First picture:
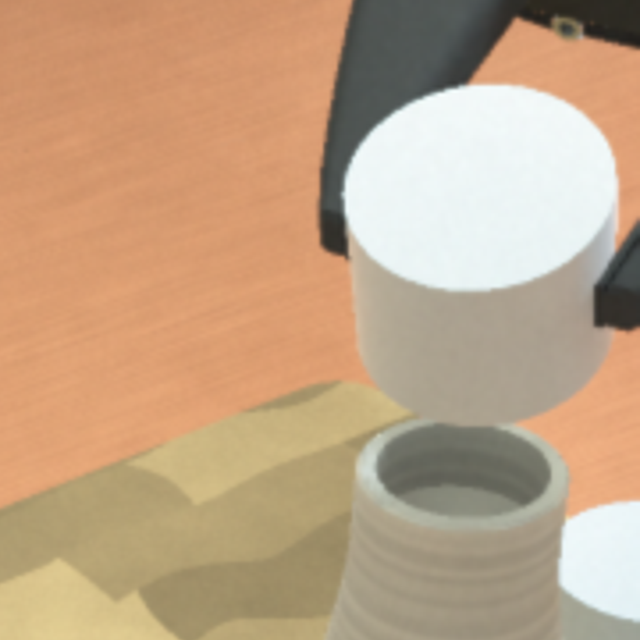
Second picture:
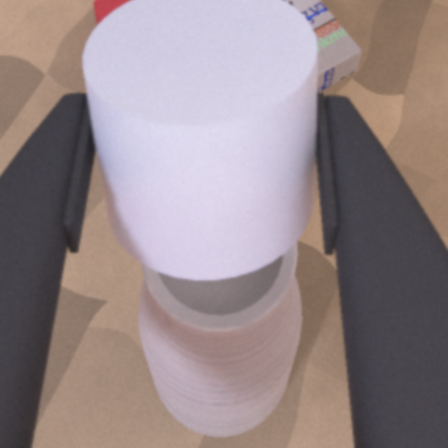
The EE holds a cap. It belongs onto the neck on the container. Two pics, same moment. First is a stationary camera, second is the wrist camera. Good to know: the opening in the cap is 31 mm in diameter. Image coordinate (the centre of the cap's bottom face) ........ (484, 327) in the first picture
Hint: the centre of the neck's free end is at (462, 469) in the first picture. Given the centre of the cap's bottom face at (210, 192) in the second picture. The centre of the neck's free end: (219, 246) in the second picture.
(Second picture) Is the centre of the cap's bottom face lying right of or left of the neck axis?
Left

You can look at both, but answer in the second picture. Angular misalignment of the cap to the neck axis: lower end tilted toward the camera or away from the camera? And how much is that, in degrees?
Toward, 22 degrees

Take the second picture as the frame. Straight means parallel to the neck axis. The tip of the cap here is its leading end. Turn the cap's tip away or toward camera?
away

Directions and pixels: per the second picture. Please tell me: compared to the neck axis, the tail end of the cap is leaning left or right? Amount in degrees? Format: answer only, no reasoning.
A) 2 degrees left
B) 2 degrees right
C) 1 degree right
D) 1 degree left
A

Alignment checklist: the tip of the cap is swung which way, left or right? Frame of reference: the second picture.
right
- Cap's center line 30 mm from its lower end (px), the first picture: (478, 186)
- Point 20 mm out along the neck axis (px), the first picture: (475, 349)
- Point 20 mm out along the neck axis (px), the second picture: (218, 206)
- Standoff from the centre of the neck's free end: 24.3 mm
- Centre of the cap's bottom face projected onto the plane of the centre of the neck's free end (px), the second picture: (212, 242)
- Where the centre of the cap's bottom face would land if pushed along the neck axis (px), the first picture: (468, 473)

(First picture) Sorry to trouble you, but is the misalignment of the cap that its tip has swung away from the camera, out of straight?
Yes

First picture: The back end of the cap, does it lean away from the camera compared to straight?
No

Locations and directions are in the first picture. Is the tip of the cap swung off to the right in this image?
Yes.

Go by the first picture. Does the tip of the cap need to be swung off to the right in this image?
No.
